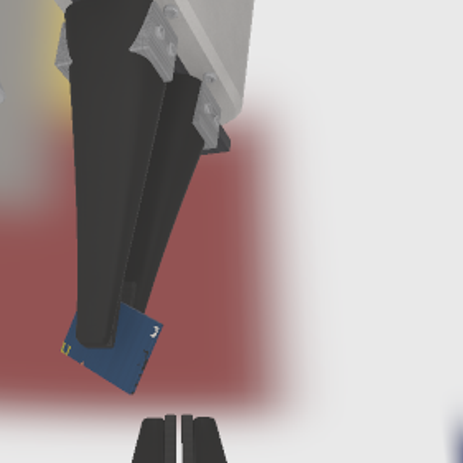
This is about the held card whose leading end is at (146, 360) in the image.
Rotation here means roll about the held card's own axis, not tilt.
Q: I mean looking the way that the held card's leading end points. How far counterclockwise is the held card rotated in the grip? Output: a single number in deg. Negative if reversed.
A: -14.0

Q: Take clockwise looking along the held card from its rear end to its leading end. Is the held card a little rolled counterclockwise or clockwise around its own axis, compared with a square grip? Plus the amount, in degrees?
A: clockwise, 14.0°
